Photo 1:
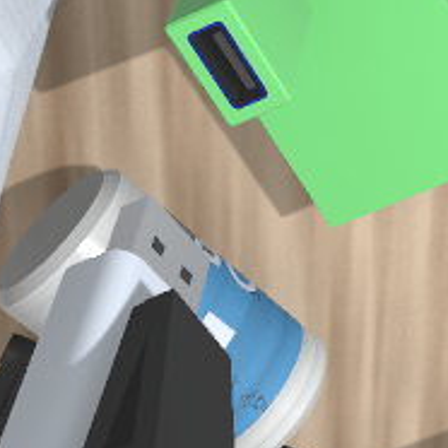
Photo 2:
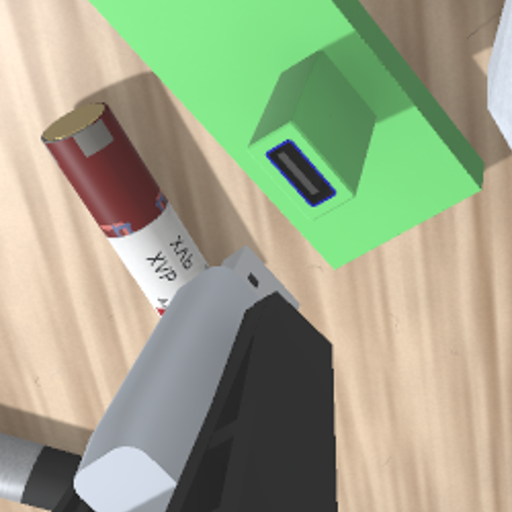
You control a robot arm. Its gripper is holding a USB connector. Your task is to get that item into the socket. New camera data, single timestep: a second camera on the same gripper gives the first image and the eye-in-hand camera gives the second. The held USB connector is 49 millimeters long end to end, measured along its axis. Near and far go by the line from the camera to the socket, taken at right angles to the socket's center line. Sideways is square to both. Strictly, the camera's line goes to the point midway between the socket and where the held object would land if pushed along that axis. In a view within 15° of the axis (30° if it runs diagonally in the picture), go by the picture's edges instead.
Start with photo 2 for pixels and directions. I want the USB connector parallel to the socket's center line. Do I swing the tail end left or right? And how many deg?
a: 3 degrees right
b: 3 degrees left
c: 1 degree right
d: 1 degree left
a
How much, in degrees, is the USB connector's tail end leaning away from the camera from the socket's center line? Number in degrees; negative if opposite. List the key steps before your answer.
Tip at [262, 282]
30 mm back along its center line: [206, 405]
If it were straight, that would be at [208, 433]
The difference has a component of 24.8 px toward the camera
At about 5.97 px/mm, that's 24.8 / 5.97 = 4.2 mm
Its tail end leans asin(4.2 / 30) = 8° that way, so its tip points away from the camera
Answer: -8
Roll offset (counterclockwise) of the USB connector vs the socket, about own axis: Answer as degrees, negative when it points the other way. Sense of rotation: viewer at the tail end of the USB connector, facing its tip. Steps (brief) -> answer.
Across its tip, its midline runs from [234, 251] to [289, 311]
Matched to the socket, that would run from [236, 251] to [288, 312]
So it's rolled about 2° counterclockwise
Answer: 2
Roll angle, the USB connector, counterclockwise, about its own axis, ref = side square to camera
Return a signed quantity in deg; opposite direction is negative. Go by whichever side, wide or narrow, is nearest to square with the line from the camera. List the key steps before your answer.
Across its tip, its midline runs from [234, 251] to [289, 311]
Square to the camera, that would run from [222, 265] to [301, 298]
So it's rolled about 29° clockwise
Answer: -29
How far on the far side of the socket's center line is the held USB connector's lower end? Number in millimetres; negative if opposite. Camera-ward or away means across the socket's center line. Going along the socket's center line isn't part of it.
-3.7
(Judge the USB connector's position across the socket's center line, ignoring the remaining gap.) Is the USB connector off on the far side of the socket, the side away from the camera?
No
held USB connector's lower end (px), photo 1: [167, 232]
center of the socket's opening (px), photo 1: [228, 66]
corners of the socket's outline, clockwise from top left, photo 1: [189, 37], [219, 23], [265, 94], [236, 107]
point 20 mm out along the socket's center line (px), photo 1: [202, 142]
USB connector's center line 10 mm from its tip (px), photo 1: [148, 294]
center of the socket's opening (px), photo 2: [301, 173]
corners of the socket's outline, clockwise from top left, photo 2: [267, 154], [289, 141], [334, 192], [312, 205]
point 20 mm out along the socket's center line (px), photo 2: [277, 241]
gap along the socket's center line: 35.0 mm
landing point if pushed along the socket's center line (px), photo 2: [307, 156]
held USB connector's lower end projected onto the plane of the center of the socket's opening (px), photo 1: [217, 86]
